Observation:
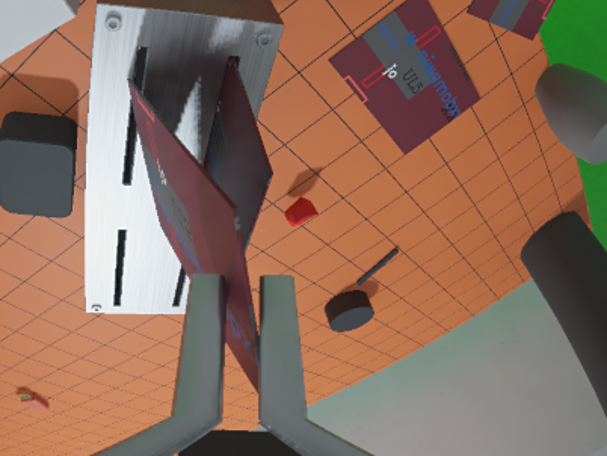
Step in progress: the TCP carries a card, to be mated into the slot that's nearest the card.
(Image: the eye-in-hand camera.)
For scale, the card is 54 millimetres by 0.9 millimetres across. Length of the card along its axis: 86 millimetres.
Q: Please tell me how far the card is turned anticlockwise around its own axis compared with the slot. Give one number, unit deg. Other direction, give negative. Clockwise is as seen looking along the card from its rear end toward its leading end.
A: +15
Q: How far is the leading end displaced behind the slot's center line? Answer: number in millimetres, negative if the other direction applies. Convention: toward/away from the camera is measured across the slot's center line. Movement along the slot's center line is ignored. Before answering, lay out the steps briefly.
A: Leading end at [144, 156], slot at [133, 122]
Gap along the axis ≈ 7.5 mm
Pushed straight in, it lands at [144, 142]
Its miss has a component of 19.7 px away from the viewer
Scale that way ≈ 2.37 px/mm
Offset = 19.7 / 2.37 = 8.3 mm
So: +8.3
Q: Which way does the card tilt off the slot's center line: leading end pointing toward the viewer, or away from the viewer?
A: Away
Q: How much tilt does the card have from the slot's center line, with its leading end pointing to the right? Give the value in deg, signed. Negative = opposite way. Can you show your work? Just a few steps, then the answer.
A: Leading end at [144, 156]
50 mm back along its center line: [192, 234]
If it were straight, that would be at [153, 284]
The difference has a component of 40.6 px to the right
At about 4.02 px/mm, that's 40.6 / 4.02 = 10.1 mm
Its rear end leans asin(10.1 / 50) = 12° that way, so its leading end points to the left
So: -12
